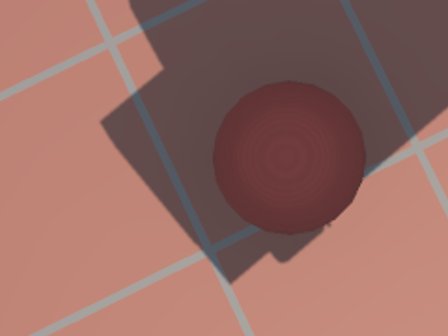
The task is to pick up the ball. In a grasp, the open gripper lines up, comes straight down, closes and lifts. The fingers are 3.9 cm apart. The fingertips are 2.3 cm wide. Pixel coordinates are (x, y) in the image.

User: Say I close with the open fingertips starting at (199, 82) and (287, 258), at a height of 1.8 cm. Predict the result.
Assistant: It's held firmly, and lifts cleanly.
